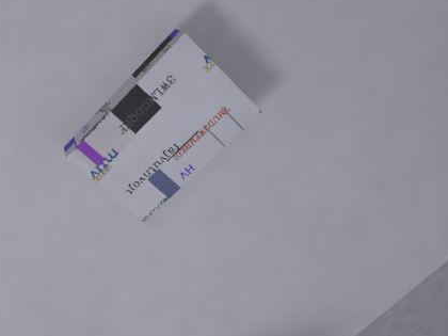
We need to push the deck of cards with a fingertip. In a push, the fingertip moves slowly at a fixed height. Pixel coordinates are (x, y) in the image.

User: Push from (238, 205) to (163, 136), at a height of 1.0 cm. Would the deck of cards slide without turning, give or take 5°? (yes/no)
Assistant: yes
